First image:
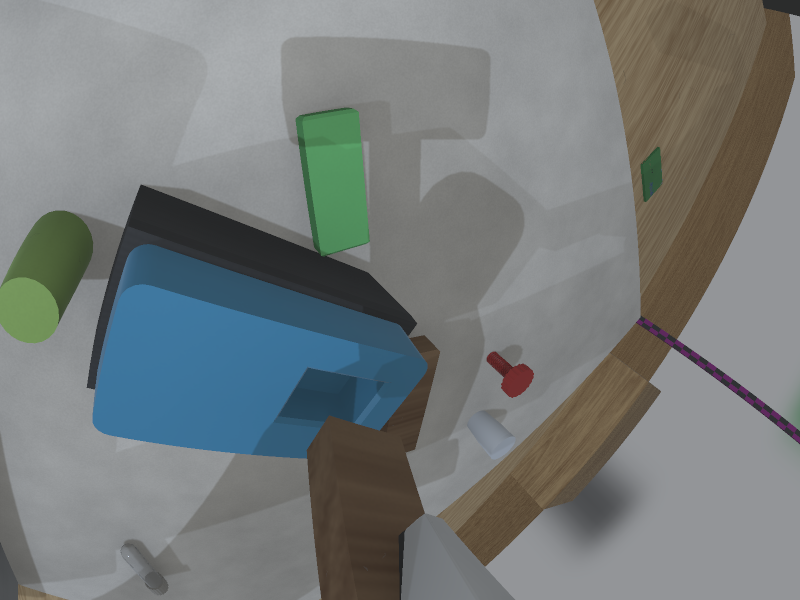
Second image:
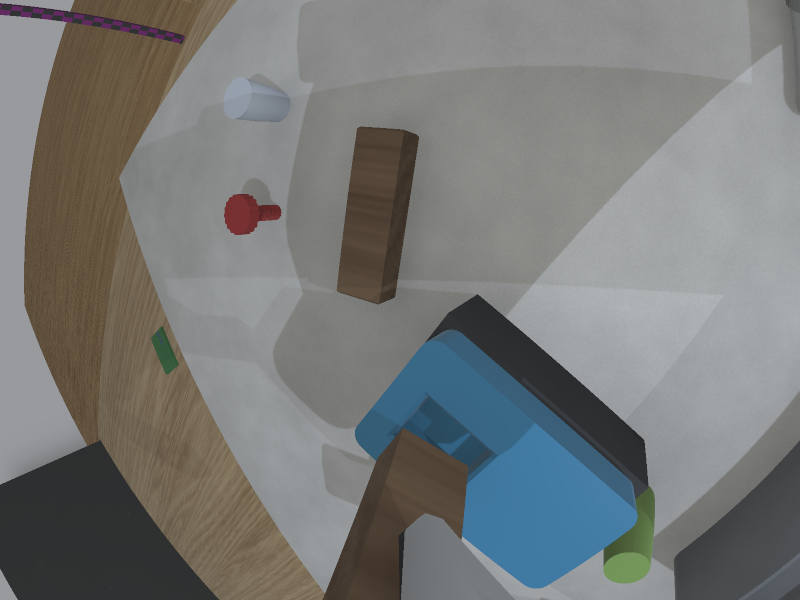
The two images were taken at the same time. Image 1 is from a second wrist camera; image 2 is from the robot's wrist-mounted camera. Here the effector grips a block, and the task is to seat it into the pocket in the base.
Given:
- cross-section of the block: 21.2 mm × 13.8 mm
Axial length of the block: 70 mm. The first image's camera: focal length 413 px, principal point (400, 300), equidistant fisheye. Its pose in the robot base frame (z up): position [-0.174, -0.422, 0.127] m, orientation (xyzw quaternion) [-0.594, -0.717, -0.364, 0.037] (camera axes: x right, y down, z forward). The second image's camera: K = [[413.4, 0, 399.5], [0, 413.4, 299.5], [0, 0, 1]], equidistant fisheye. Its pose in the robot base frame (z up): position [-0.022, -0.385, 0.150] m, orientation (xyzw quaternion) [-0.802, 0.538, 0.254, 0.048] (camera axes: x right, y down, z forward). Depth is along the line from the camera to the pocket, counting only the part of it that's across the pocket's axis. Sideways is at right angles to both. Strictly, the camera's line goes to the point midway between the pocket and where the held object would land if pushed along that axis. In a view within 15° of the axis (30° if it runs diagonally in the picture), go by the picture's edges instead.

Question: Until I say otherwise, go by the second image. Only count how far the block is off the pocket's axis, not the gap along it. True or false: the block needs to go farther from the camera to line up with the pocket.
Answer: True
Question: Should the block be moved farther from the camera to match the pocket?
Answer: Yes
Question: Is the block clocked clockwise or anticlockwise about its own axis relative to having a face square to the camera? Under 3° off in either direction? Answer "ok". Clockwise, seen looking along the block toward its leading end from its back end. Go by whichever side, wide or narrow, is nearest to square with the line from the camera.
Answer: clockwise
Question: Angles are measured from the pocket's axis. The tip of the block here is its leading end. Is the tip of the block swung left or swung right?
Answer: It's swung left.
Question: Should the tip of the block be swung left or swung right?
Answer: It should be swung right.
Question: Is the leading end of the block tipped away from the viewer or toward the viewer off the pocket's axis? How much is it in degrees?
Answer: 3° toward
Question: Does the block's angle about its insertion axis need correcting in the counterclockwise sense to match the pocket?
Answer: No.
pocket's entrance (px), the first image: (334, 402)
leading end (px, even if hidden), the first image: (353, 441)
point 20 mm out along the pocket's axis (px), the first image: (360, 459)
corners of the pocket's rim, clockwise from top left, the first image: (309, 371), (386, 385), (354, 427), (279, 419)
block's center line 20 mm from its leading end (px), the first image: (365, 501)
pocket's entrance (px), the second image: (439, 446)
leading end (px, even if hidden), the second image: (422, 460)
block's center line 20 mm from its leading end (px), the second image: (410, 512)
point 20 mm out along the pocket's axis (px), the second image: (415, 478)
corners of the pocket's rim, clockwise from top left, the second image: (425, 397), (491, 455), (452, 491), (391, 436)
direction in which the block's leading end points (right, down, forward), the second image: [0.19, -0.30, 0.93]
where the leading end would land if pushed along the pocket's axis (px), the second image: (438, 441)
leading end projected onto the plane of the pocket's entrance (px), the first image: (336, 406)
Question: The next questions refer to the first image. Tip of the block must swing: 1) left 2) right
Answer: 1
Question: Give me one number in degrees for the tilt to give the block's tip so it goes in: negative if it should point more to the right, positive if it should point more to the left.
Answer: +11°
